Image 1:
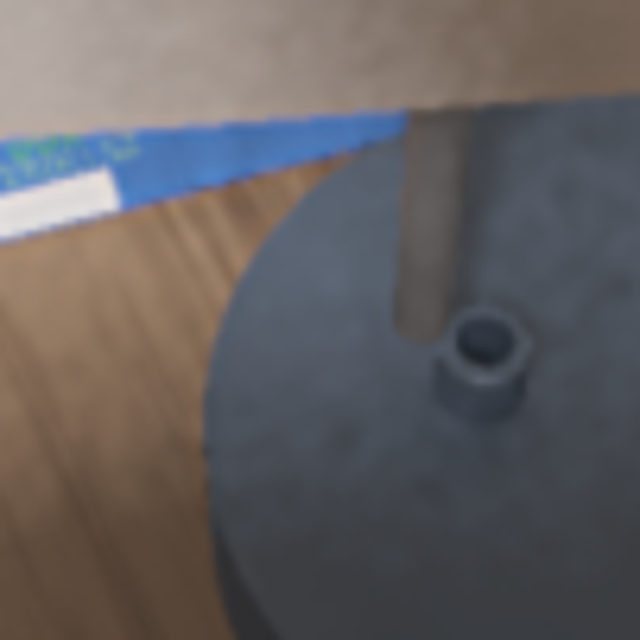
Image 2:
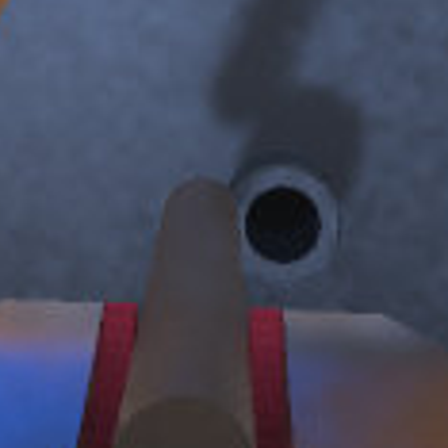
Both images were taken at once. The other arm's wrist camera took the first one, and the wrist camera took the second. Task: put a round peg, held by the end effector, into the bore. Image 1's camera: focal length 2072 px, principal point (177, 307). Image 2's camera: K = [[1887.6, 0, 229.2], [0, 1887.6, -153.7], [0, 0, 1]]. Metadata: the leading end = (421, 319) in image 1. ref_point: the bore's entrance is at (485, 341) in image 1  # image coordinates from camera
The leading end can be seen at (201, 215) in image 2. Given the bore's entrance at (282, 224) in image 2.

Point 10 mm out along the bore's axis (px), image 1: (492, 284)
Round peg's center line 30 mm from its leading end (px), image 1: (438, 129)
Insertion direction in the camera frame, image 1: [0.05, 0.56, 0.83]
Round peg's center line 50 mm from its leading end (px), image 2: (191, 352)
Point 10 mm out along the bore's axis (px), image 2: (287, 244)
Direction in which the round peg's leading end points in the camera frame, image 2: [-0.01, 0.06, 1.00]
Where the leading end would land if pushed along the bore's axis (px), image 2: (201, 209)
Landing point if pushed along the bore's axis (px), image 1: (420, 338)

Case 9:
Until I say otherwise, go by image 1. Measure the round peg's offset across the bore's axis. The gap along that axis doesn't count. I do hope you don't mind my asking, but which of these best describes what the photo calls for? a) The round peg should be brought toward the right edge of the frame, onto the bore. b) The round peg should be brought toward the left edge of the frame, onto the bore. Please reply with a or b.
a
